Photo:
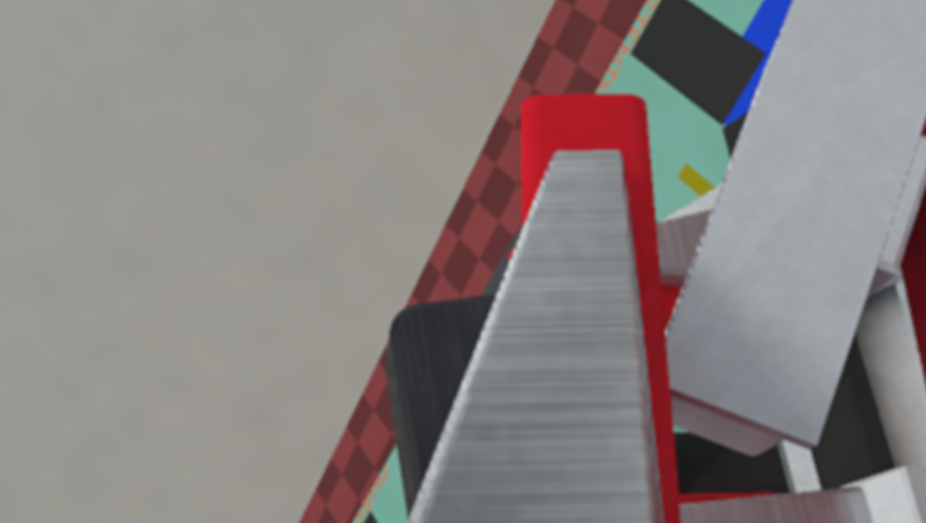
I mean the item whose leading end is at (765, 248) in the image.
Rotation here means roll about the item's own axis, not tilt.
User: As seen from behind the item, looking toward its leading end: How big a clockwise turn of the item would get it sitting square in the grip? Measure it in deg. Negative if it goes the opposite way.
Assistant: -23
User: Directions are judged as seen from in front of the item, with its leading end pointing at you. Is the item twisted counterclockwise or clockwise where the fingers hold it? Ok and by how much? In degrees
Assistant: 23° counterclockwise
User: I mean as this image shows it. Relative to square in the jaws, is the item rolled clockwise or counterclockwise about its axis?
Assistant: Clockwise
